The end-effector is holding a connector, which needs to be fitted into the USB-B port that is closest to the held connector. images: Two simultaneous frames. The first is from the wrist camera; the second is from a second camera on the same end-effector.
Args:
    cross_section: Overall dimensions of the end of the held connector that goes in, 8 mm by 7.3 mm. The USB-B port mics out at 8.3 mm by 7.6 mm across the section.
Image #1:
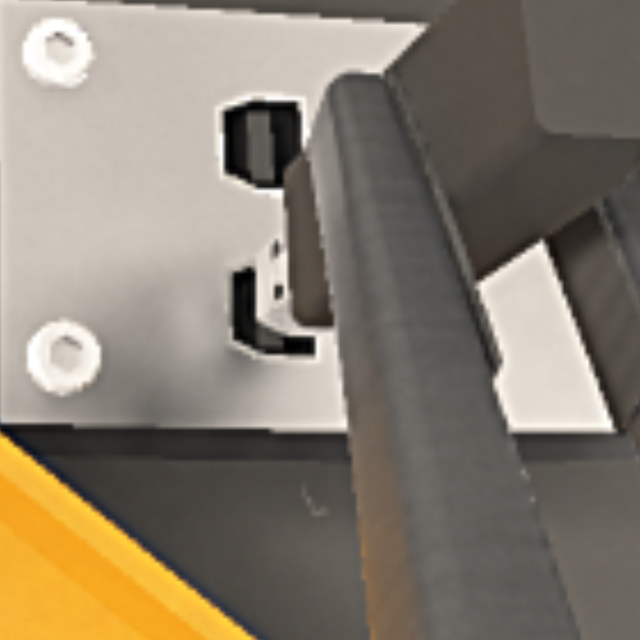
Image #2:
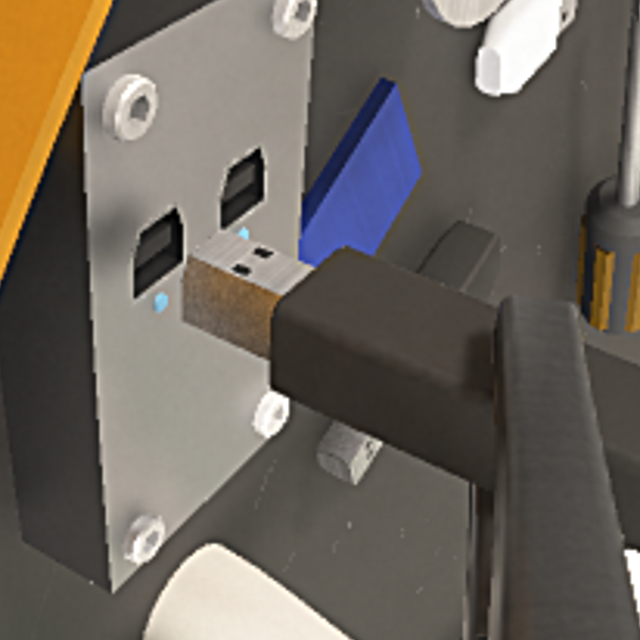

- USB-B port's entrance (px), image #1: [272, 308]
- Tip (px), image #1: [295, 290]
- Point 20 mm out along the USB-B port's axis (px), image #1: [357, 240]
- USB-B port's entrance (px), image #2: [158, 250]
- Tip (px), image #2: [203, 271]
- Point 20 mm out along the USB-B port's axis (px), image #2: [325, 323]
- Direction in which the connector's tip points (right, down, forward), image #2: [-0.87, -0.36, 0.34]
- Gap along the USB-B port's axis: 0.0057 m
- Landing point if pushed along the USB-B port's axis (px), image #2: [158, 250]
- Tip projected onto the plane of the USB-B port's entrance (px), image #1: [273, 308]
